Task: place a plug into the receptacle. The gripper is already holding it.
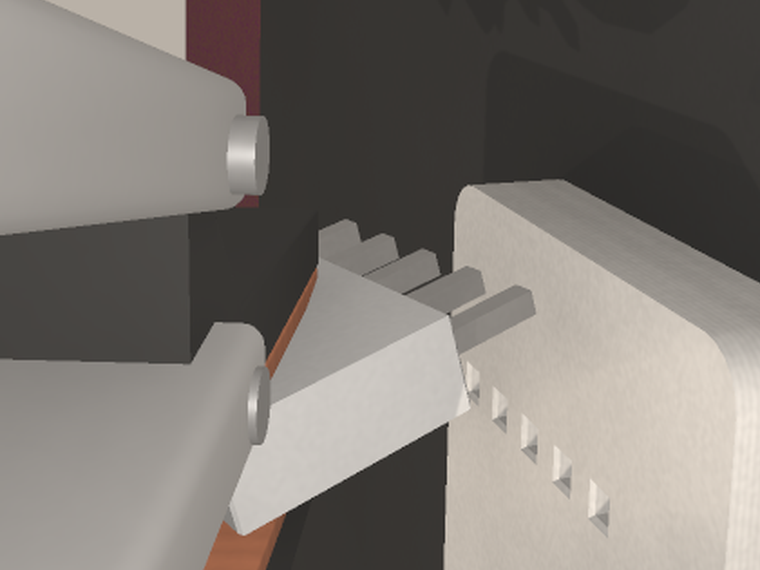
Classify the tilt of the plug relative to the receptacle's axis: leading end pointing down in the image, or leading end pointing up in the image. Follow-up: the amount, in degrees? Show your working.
Leading end at (431, 261)
10 mm back along its center line: (347, 301)
If it were straight, that would be at (335, 270)
The difference has a component of 33.1 px down in the image
At about 10.29 px/mm, that's 33.1 / 10.29 = 3.2 mm
Its back end leans asin(3.2 / 10) = 19° that way, so its leading end points up in the image
Final answer: Up, 19°
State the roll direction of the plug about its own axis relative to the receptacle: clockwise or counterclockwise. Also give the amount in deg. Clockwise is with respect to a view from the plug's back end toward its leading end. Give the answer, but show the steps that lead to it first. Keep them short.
Across its leading end, its midline runs from (428, 251) to (434, 272)
Matched to the receptacle, that would run from (429, 251) to (433, 272)
So it's rolled about 1° counterclockwise
Final answer: Counterclockwise, 1°
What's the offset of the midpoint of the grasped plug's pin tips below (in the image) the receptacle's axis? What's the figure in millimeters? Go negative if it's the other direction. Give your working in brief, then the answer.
Leading end at (431, 261), receptacle at (529, 439)
Gap along the axis ≈ 10.3 mm
Pushed straight in, it lands at (524, 253)
Its miss has a component of 185.1 px up in the image
Scale that way ≈ 9.68 px/mm
Offset = 185.1 / 9.68 = 19.1 mm
Final answer: -19.1
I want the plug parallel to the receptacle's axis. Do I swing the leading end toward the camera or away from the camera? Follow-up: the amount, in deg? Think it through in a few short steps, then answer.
If it were straight, the plug would be seen about 70° from end-on
It's seen about 64° from end-on
Its back end leans 70 - 64 = 6° toward the camera, so its leading end points away from the camera
Final answer: Toward, 6°
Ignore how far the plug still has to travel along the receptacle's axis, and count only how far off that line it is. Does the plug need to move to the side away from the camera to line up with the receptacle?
Yes
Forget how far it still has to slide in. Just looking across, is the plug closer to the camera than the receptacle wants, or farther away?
closer
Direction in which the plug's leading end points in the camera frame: [0.78, -0.33, 0.53]
